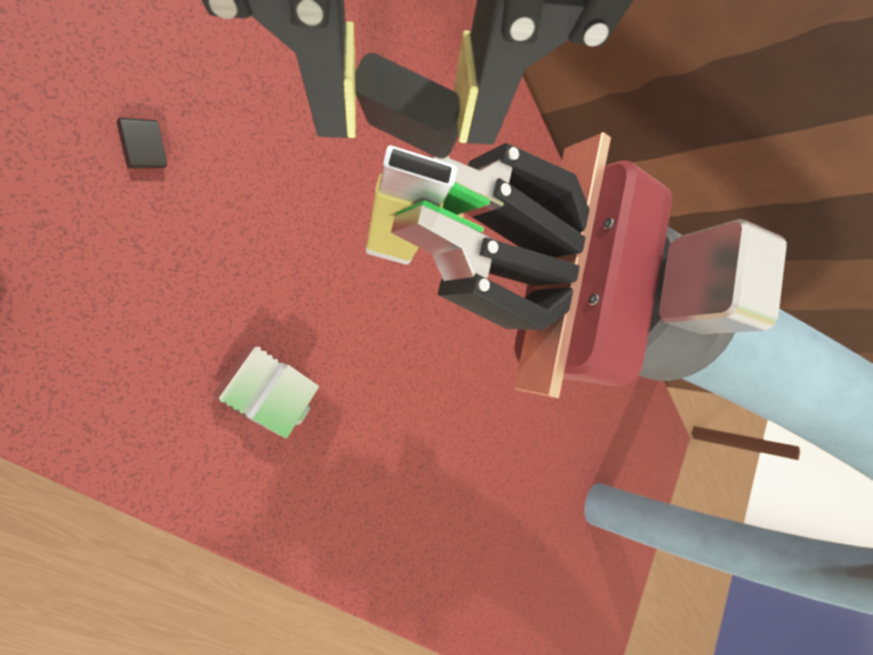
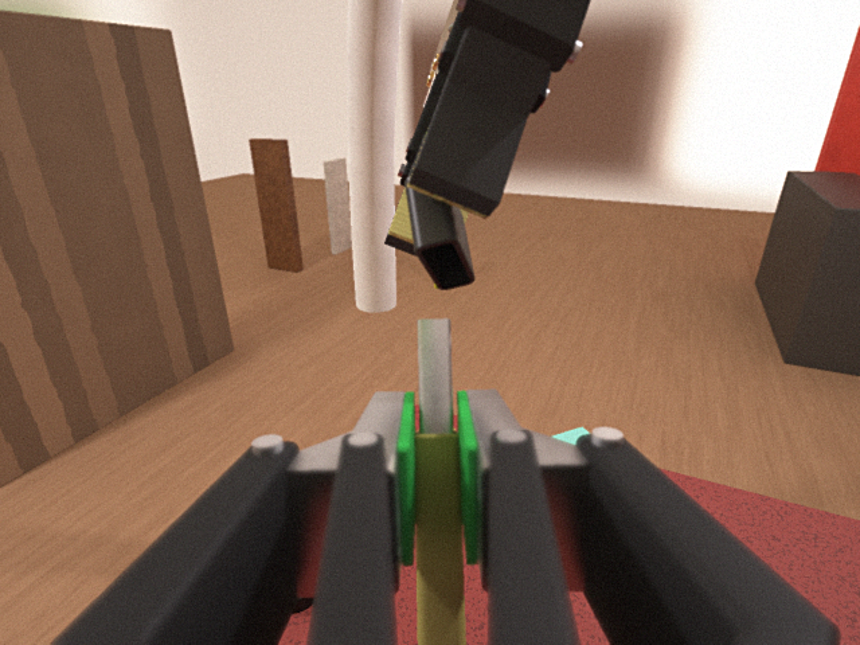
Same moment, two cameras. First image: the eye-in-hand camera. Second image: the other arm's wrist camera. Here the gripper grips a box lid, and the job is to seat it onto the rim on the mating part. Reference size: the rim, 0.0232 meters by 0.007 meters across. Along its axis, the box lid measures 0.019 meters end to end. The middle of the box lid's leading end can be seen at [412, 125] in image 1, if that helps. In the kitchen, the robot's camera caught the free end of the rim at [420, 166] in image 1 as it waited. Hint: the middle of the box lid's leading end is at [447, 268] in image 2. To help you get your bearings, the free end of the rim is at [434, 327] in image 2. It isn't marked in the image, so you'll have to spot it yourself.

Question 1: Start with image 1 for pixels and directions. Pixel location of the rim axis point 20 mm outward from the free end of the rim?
[431, 136]
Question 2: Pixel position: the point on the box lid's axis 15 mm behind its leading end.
[407, 100]
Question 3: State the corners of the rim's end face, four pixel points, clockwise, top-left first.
[388, 145], [457, 166], [452, 186], [382, 165]
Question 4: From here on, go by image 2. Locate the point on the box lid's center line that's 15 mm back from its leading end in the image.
[438, 216]
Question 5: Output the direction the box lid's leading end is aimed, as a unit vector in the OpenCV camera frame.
[0.14, 0.93, -0.35]
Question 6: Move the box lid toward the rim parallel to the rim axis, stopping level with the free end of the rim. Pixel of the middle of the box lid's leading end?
[449, 330]
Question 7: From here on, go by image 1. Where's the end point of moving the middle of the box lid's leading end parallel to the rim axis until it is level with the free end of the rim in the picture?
[405, 149]
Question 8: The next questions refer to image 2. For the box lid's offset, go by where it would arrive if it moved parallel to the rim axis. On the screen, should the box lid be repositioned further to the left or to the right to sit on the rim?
It should be repositioned further to the left.
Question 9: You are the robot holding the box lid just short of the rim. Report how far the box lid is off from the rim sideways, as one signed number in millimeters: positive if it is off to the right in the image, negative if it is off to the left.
+3.6 mm
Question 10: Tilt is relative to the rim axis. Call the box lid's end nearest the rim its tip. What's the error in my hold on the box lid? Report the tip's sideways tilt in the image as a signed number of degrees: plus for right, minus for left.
7°
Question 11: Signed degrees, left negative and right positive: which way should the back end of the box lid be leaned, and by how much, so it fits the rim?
+7°
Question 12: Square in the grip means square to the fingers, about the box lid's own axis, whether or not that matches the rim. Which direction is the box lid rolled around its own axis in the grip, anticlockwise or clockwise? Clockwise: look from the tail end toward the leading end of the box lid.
Clockwise
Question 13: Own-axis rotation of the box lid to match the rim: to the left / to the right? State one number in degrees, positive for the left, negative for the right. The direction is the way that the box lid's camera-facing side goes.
-13
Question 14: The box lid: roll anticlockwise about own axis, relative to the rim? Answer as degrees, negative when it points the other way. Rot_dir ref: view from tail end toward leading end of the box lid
-13
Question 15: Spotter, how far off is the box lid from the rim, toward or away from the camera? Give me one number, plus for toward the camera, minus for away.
-6.0 mm
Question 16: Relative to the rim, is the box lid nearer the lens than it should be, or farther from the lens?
Farther
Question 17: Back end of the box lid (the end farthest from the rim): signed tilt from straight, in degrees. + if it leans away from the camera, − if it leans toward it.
12°
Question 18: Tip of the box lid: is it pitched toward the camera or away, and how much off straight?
Toward, 12°
